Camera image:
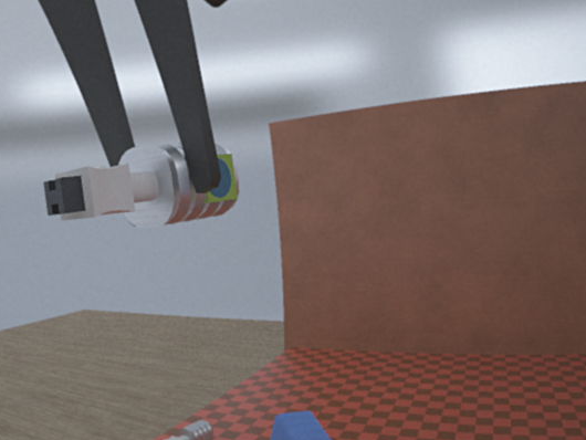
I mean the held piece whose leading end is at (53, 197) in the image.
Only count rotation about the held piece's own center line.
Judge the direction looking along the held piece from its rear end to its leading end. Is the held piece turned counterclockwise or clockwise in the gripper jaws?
counterclockwise

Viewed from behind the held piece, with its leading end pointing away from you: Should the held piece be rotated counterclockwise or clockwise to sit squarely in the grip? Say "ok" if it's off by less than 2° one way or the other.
clockwise

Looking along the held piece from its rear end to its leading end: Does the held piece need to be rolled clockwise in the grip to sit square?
yes

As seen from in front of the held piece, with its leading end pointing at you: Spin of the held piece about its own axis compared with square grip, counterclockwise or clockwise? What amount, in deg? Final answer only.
15° clockwise

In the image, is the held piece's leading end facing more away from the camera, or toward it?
toward
